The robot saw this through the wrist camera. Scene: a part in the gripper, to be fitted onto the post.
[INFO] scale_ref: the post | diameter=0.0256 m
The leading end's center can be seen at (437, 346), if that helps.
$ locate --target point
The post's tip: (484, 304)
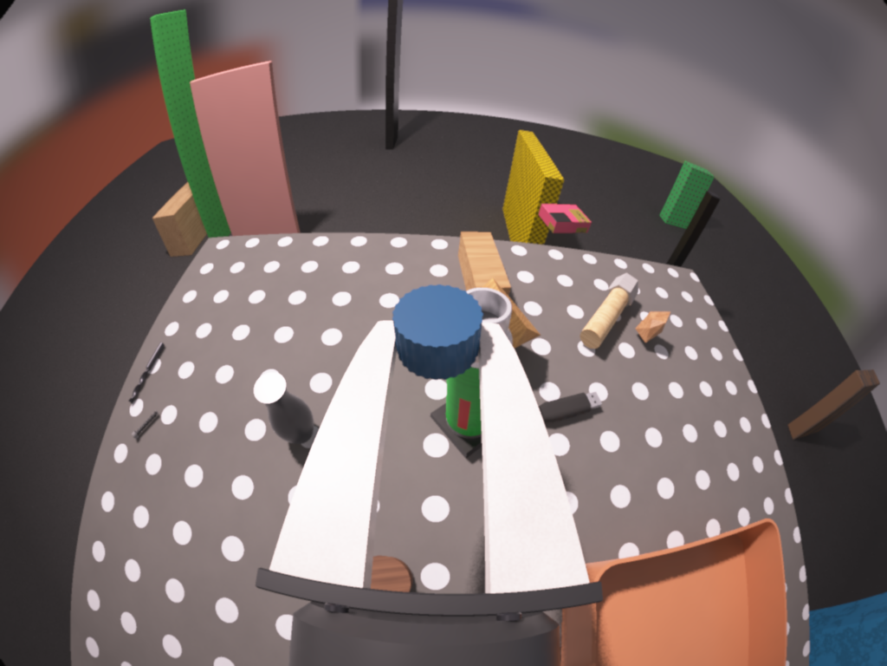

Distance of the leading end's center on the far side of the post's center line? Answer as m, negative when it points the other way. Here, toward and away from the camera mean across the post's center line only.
-0.032
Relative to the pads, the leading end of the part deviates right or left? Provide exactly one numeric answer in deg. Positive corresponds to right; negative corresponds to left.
0
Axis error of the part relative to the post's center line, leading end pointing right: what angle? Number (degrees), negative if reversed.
0
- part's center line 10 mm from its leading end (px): (437, 328)
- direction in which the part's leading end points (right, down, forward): [-0.02, 0.67, 0.74]
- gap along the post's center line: 0.005 m
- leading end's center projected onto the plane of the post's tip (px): (437, 354)
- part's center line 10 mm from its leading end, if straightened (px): (437, 328)
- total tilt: 0 deg
